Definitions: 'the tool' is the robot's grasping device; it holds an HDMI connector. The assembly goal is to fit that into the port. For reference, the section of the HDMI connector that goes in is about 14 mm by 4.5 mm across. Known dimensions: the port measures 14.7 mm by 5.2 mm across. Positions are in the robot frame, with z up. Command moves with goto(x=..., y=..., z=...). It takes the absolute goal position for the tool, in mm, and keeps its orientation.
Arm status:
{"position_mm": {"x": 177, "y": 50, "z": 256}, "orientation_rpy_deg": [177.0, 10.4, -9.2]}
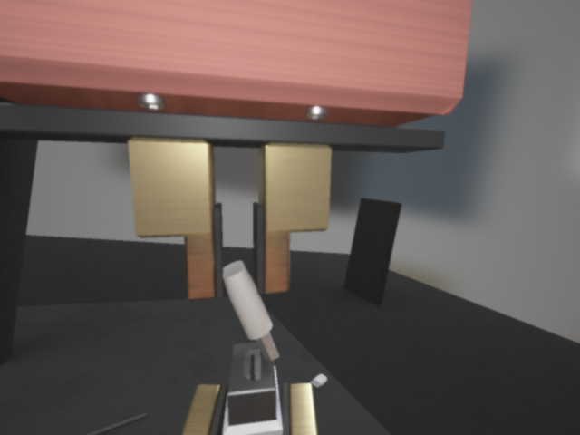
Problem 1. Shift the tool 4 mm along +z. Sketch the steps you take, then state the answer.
Now at {"x": 177, "y": 50, "z": 256}
Move by {"x": 0, "y": 0, "z": 4}
x: 177 + 0 = 177
y: 50 + 0 = 50
z: 256 + 4 = 260
Answer: goto(x=177, y=50, z=260)
